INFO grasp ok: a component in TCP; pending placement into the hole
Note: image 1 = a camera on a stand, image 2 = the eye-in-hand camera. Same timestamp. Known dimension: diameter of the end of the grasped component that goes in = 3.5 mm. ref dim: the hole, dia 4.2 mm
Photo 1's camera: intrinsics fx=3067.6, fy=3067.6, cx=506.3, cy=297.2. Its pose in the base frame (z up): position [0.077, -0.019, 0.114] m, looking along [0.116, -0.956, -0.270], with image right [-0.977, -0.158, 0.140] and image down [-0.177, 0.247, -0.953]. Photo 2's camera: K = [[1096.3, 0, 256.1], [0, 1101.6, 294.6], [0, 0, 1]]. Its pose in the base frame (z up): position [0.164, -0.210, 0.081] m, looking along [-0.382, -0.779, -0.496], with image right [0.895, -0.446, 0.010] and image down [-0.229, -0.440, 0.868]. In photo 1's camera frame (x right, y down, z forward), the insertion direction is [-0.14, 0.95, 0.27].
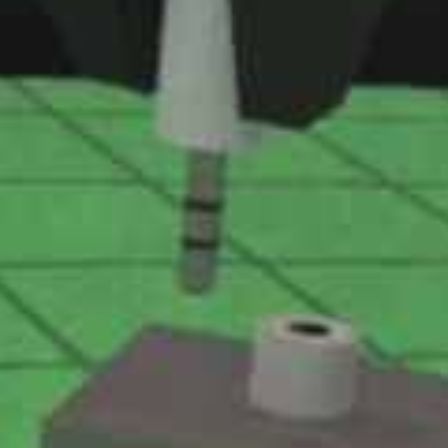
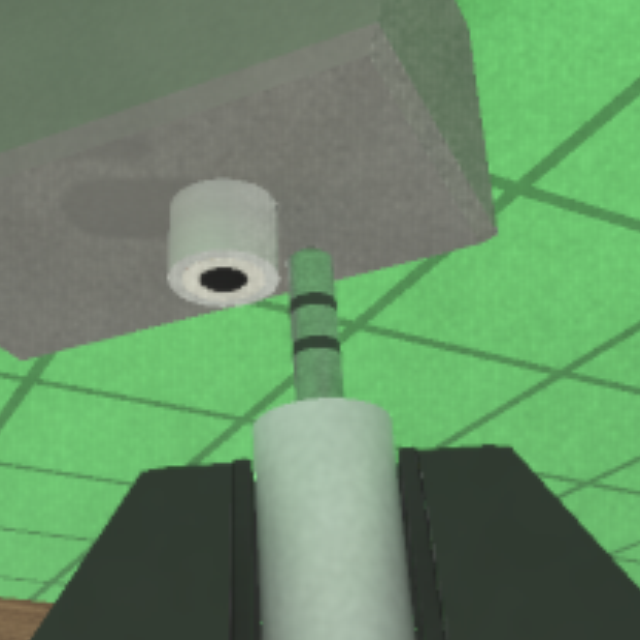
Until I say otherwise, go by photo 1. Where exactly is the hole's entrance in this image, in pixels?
x=309, y=329

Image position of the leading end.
x=195, y=291

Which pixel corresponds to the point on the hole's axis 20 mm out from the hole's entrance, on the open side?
x=336, y=114

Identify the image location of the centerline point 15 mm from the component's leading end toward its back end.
x=210, y=126

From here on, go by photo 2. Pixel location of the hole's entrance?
x=223, y=279

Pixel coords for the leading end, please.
x=309, y=255

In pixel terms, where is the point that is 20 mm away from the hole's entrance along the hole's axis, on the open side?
x=222, y=510

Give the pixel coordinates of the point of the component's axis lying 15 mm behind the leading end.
x=323, y=440

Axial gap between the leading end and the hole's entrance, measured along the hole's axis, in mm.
3 mm

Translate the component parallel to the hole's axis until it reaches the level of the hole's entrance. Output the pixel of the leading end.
x=307, y=223

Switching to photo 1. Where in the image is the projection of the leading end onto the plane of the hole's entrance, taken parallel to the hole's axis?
x=191, y=322

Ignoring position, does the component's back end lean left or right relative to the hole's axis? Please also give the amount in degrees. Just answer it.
Left, 1°

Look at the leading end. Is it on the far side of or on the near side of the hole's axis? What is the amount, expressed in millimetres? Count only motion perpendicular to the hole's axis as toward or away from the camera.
Near side, 2 mm

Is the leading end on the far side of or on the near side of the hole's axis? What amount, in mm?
Near side, 2 mm

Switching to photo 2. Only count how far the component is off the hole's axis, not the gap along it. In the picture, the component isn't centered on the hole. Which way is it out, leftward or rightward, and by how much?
Rightward, 7 mm
